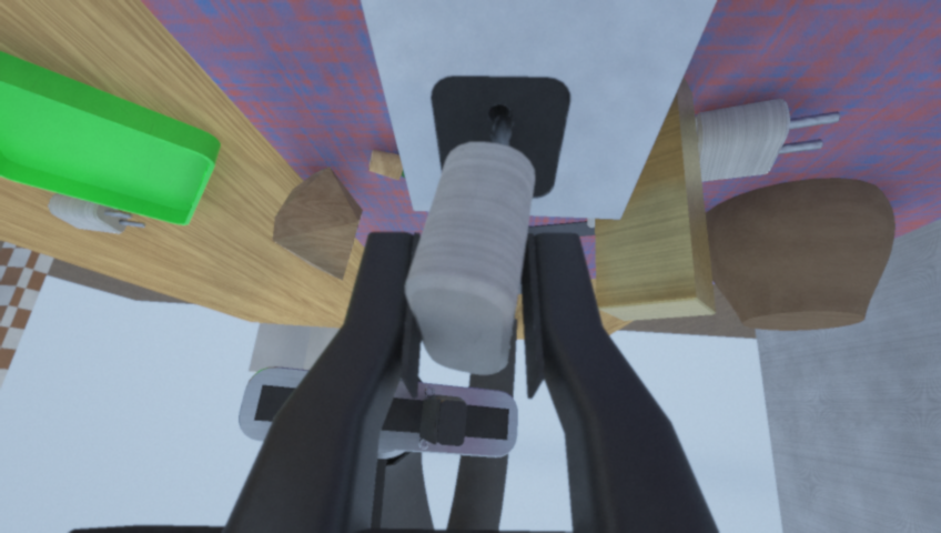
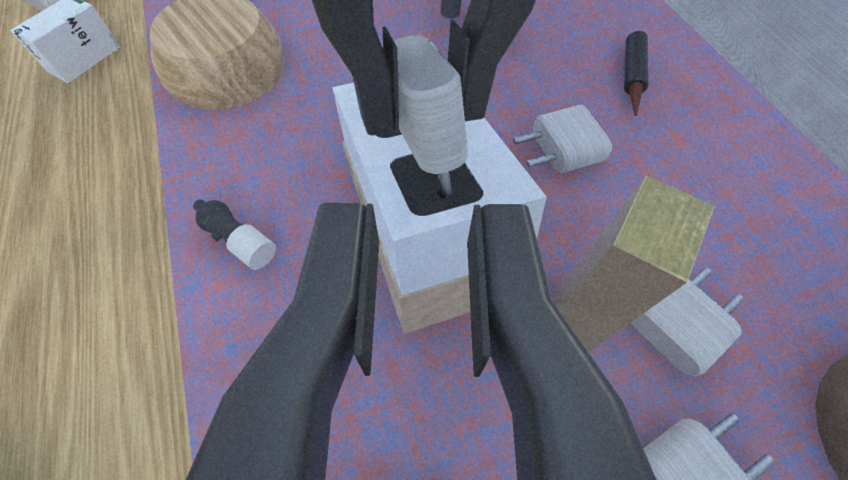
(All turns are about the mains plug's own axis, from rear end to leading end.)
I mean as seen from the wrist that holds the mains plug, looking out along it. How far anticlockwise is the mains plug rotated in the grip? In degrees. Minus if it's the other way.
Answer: 1.8

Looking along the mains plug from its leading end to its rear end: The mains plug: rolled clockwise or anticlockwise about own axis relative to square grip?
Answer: clockwise

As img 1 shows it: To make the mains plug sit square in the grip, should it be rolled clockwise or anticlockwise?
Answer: clockwise
